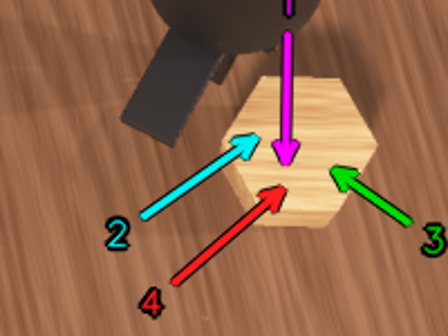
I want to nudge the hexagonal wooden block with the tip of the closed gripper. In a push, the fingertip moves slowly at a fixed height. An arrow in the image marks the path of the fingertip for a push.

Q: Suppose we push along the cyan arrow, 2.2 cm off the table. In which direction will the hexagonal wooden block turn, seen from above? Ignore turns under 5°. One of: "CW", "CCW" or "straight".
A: CW
